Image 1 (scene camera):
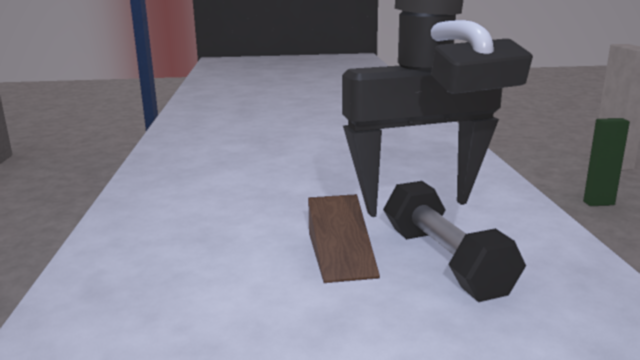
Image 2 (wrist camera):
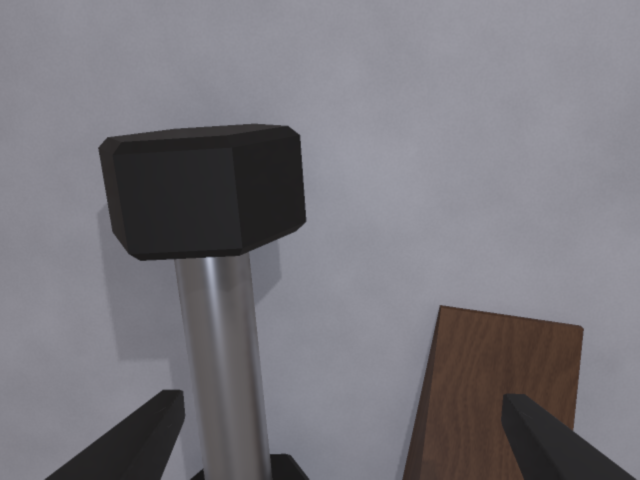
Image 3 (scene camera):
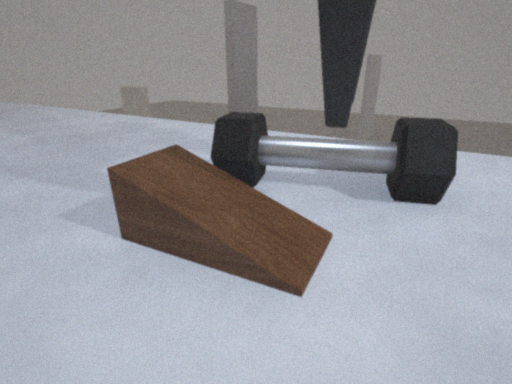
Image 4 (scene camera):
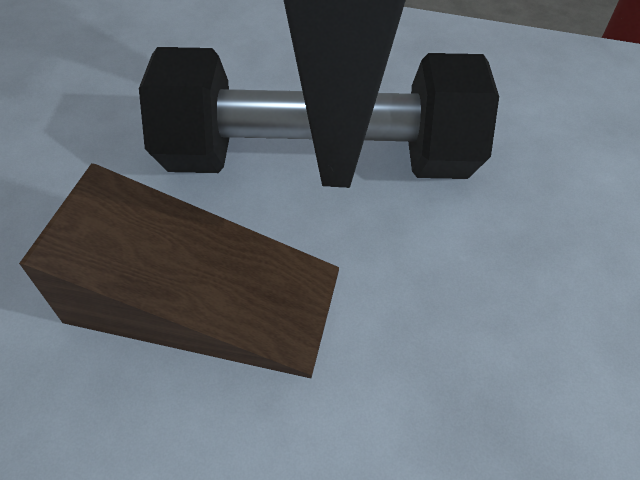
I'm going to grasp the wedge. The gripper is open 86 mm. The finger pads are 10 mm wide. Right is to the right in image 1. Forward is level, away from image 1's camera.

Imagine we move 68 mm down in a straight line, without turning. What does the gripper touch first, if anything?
The dumbbell
